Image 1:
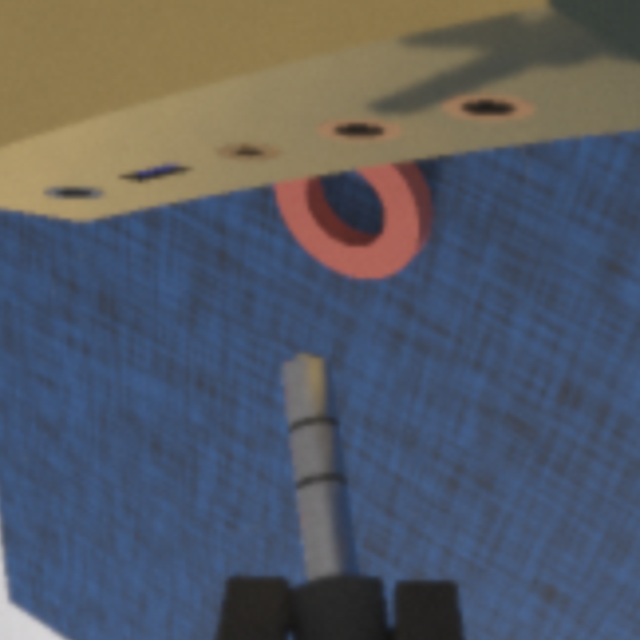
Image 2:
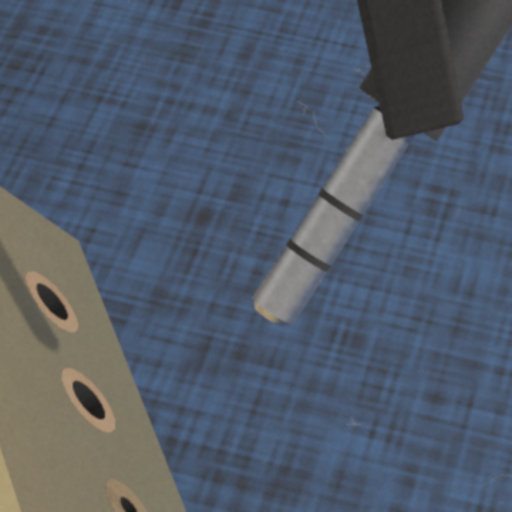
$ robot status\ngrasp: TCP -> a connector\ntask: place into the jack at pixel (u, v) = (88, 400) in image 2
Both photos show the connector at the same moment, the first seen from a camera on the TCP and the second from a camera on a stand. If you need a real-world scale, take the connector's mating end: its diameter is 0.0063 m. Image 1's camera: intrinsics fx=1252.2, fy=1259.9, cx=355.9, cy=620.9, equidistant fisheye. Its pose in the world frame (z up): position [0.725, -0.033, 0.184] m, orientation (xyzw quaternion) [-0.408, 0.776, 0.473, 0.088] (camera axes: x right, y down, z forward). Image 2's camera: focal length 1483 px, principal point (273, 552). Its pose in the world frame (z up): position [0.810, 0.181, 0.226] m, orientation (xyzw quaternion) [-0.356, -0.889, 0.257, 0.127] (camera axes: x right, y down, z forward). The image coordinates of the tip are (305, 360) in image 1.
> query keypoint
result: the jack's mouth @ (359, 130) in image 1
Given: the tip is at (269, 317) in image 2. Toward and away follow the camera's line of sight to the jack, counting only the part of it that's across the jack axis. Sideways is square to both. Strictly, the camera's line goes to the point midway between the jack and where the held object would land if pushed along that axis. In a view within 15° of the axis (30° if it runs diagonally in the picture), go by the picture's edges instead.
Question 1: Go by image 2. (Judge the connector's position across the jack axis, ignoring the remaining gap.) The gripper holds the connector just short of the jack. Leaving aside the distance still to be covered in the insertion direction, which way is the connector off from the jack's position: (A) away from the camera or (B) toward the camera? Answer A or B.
B
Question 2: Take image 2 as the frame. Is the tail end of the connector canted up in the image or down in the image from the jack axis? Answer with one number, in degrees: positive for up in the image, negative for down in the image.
20
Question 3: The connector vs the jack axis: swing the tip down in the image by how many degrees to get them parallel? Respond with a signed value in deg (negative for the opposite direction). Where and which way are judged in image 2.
-20
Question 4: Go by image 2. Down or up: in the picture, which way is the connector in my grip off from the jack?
down
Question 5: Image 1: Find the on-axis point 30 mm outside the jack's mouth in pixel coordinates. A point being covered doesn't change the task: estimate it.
(353, 365)
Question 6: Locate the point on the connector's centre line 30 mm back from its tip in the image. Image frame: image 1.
(335, 588)
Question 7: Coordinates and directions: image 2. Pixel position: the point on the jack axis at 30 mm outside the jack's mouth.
(253, 270)
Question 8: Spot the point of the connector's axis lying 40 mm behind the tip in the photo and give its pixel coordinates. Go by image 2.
(443, 43)
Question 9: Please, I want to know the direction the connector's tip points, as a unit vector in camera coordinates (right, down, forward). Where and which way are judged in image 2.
[-0.54, 0.80, 0.26]
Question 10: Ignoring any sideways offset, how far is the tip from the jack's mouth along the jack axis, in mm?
29.1 mm
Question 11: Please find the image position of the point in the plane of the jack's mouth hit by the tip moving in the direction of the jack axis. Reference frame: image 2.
(104, 443)
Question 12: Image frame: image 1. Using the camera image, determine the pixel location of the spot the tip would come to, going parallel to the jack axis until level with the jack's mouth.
(312, 139)
